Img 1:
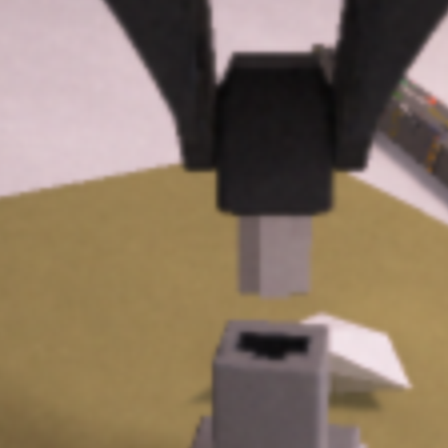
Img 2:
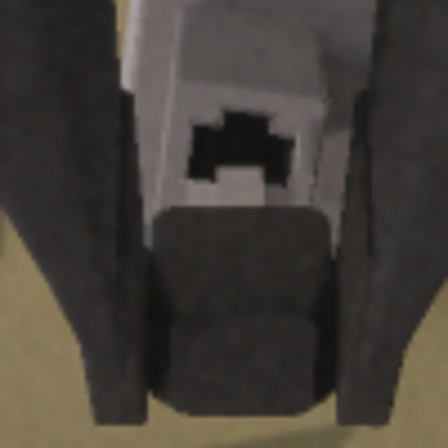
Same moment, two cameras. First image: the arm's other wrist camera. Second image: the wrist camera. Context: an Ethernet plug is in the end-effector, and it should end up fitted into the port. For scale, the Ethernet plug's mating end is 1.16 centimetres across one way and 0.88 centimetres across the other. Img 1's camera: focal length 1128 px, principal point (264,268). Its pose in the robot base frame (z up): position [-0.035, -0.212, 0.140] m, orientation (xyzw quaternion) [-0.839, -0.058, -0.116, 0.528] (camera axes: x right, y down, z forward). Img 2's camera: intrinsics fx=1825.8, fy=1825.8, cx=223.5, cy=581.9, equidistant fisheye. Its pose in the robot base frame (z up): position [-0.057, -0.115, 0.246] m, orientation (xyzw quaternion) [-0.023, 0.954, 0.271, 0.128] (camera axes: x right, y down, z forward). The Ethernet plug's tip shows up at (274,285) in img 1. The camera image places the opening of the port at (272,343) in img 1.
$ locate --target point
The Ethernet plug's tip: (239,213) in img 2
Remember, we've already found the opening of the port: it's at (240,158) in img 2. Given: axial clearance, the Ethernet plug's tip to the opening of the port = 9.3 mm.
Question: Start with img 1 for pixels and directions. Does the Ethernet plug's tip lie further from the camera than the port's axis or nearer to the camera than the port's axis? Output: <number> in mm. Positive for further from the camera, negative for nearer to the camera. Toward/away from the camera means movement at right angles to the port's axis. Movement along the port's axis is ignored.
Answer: 3.1

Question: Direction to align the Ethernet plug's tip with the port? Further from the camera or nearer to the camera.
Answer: nearer

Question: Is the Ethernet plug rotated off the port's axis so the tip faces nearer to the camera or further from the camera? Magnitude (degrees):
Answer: 0°

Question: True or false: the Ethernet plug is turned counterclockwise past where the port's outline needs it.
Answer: True

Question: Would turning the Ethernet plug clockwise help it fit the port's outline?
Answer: Yes.
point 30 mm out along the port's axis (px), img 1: (273,172)
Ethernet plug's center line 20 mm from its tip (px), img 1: (274,170)
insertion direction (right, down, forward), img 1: [0.00, 0.92, 0.40]
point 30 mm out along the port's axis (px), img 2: (242,263)
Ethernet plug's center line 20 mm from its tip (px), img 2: (241,287)
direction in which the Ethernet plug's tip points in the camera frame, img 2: [0.00, -0.55, 0.83]
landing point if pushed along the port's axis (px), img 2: (239,183)
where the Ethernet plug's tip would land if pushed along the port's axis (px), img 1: (274,335)

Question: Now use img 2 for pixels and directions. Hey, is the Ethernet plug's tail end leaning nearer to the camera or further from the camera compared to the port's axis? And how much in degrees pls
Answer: 0°
